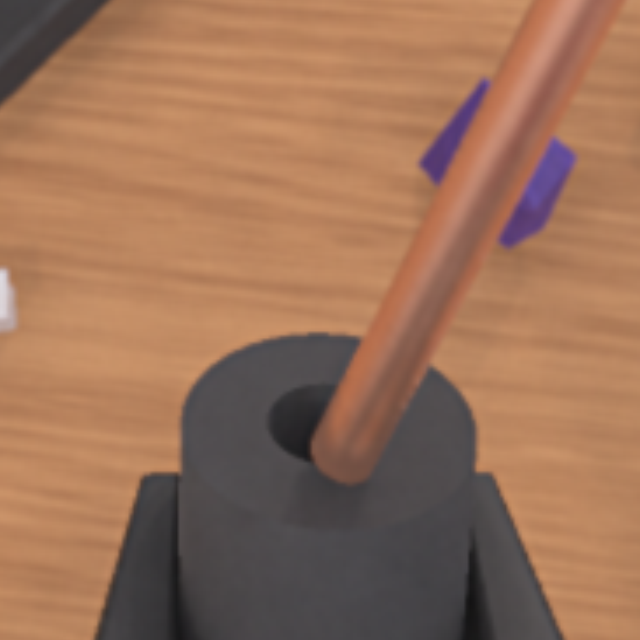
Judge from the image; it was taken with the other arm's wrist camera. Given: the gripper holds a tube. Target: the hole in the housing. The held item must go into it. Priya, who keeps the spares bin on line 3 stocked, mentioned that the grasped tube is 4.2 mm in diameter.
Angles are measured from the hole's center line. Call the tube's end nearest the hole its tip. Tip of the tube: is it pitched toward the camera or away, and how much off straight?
Away, 12°

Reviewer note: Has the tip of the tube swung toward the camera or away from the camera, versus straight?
The tip has swung 12° away from the camera.

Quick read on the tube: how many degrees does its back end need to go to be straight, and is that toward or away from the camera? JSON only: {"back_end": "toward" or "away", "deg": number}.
{"back_end": "away", "deg": 12}

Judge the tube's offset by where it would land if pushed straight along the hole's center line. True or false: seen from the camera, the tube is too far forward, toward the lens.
True

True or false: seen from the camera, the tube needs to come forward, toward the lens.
False

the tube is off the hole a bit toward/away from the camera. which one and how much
toward, 5 mm

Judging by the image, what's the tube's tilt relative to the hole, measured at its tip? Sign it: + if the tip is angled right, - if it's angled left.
-17°

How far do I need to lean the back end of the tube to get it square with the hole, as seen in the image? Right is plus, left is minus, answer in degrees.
-17°

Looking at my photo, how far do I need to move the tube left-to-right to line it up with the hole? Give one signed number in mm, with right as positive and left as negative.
-1 mm

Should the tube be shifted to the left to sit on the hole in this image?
Yes
